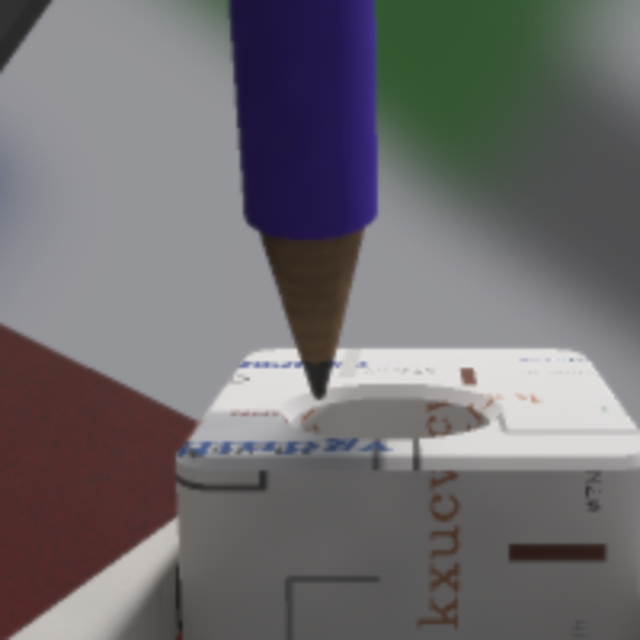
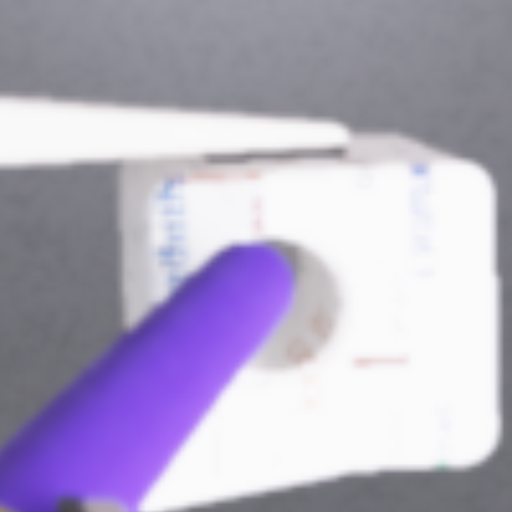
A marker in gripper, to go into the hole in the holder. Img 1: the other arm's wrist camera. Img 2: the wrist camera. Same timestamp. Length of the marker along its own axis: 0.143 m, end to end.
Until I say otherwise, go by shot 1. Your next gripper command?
Swing the marker's tail end 18.4° farther from the camera, pivoting on its leading end. Move the marker 6.9 mm right. Then slide it straight in.
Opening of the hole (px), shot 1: [390, 409]
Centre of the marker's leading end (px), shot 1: [319, 396]
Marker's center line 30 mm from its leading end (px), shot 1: [306, 95]
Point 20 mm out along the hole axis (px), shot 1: [390, 203]
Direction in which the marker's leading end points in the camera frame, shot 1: [0.00, 0.88, 0.48]
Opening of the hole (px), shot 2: [273, 307]
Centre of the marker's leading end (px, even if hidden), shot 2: [269, 259]
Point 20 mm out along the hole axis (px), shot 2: [300, 337]
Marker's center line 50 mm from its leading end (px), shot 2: [198, 338]
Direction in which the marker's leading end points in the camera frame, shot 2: [0.32, -0.12, 0.94]
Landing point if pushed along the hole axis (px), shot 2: [268, 257]
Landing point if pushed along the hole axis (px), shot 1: [319, 410]

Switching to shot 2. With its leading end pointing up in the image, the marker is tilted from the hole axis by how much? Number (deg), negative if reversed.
1.1

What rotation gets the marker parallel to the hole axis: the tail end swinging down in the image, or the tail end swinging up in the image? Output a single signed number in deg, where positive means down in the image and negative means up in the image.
-1.1

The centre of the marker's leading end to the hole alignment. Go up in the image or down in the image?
Down

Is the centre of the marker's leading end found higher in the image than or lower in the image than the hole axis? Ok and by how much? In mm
Higher, 6.9 mm
